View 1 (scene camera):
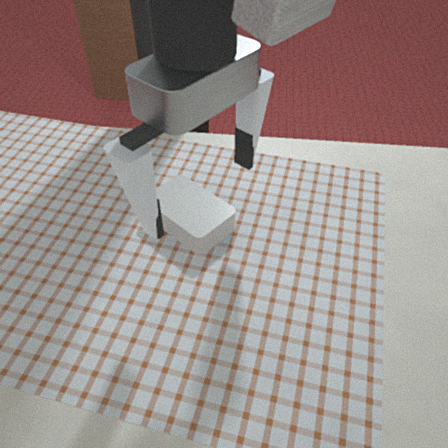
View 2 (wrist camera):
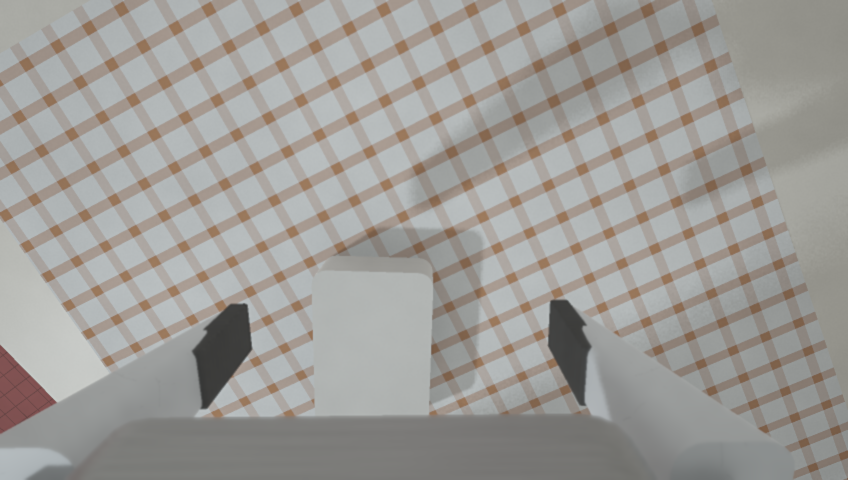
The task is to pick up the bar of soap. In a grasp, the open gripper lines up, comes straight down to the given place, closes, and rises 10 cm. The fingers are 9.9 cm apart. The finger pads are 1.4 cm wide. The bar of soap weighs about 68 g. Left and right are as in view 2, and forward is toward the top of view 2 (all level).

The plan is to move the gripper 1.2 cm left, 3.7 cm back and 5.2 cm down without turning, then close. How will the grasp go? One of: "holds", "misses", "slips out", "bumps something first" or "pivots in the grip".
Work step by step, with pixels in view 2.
Open fingertips: (272, 355) and (490, 353)
Their height above the table: 0.9 cm
Way in: clear.
The fingers overlap it by 1.4 cm from their tips.
Width at the pads: 4.9 cm
Once gripped, the pads press on it head-on.
Weight: about 68 g
Center of mass: (374, 346), 0.5 cm horizontally from the middle of where it's gripped
The pads can hold that.
Answer: holds
